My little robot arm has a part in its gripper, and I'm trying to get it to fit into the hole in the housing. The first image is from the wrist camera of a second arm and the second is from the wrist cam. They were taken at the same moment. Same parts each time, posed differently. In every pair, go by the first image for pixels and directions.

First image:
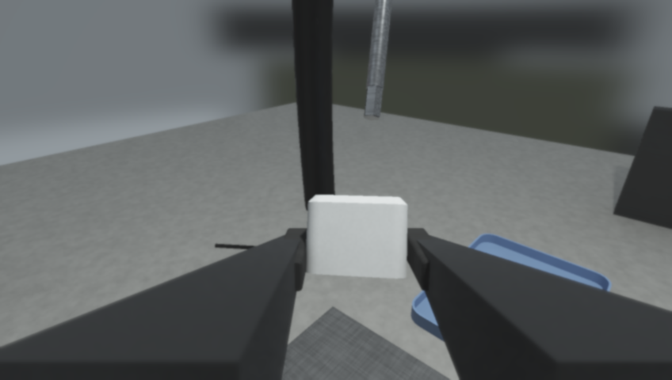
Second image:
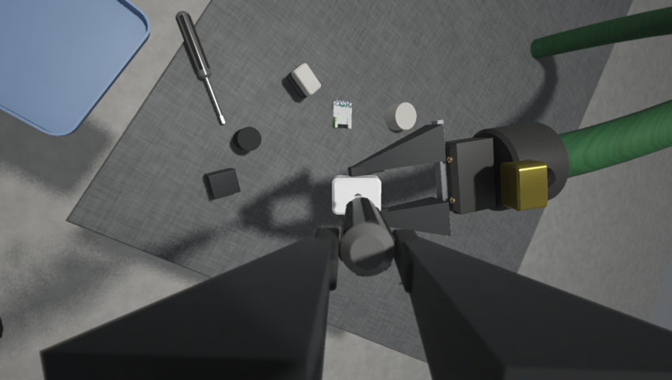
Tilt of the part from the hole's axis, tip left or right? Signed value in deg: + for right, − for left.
-4

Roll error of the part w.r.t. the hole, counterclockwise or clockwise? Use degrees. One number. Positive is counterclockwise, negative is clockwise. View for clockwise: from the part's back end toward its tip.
-20

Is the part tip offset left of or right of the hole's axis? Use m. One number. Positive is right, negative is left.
0.0033

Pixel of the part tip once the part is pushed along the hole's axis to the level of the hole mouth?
(369, 200)

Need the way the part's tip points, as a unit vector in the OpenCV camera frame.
[-0.11, 0.99, -0.10]

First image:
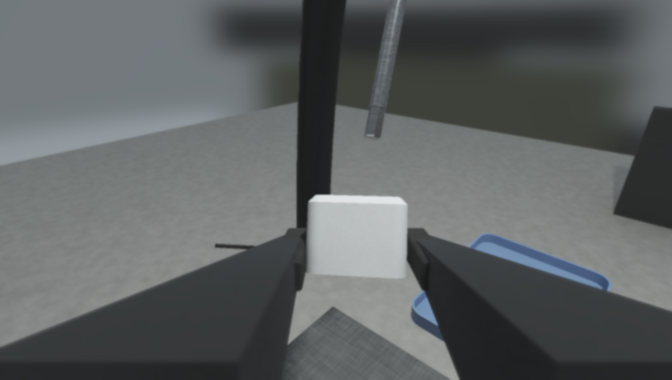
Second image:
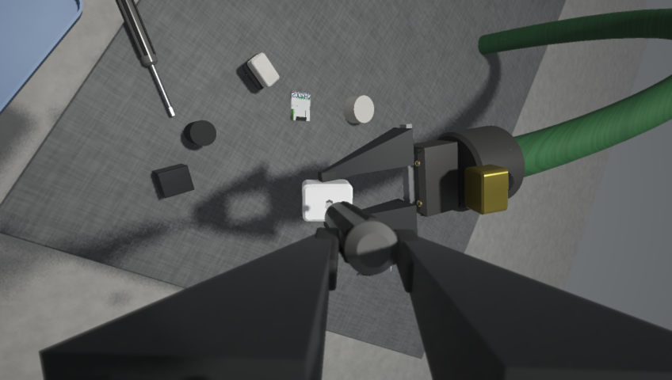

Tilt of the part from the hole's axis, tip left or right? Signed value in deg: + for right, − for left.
-9

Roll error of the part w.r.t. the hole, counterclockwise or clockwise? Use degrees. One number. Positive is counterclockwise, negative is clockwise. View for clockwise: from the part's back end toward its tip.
-15

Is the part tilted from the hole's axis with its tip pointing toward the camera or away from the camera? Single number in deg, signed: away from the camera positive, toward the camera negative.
1

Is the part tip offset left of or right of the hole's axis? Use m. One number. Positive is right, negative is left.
0.0036

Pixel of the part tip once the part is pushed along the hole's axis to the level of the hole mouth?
(370, 200)

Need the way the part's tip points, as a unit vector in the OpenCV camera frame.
[-0.19, 0.98, -0.07]

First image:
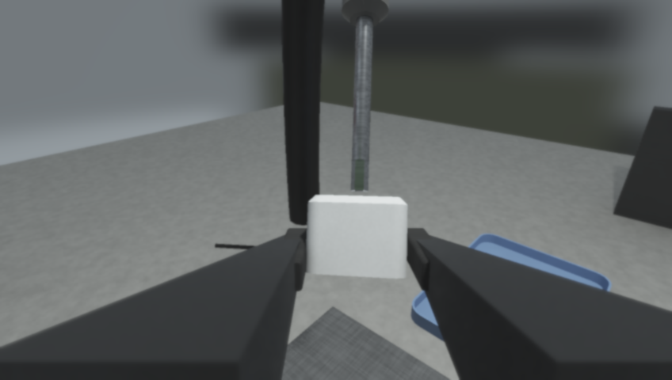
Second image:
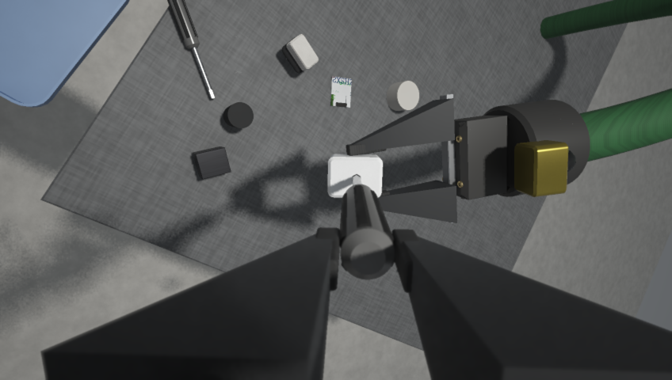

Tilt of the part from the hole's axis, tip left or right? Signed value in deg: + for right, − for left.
0

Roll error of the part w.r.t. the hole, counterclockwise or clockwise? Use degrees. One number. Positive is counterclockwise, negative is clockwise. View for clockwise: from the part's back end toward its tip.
0

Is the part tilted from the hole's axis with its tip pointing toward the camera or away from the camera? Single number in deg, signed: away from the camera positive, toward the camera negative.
0

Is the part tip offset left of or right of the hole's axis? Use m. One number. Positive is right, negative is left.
0.0000

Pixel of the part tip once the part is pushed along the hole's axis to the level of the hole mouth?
(359, 199)

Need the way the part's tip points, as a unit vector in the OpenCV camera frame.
[-0.04, 0.99, -0.10]
